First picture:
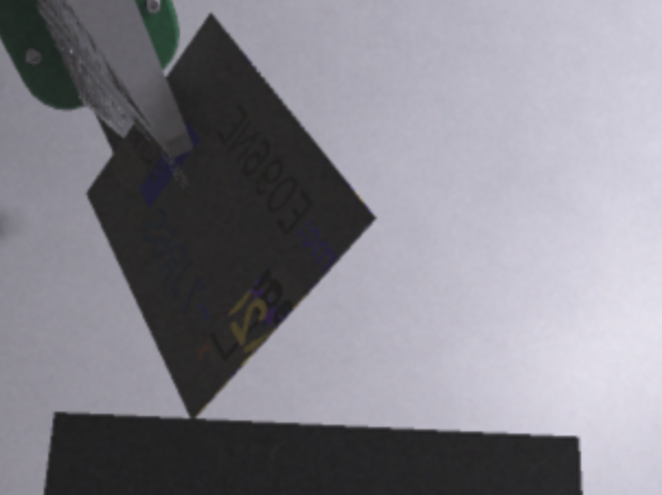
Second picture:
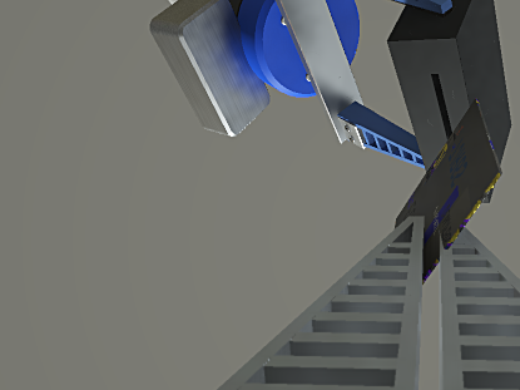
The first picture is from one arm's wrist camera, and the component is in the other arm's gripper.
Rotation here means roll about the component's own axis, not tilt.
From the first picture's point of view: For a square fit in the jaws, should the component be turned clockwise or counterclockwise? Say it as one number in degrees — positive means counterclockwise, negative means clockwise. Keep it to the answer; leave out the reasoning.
-31.6

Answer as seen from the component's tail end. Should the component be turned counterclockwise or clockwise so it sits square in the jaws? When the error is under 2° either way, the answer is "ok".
Counterclockwise

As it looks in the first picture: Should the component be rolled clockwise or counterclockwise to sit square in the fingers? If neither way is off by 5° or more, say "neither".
Clockwise

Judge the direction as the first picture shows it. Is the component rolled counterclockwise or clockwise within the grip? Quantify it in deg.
Counterclockwise, 31.6°
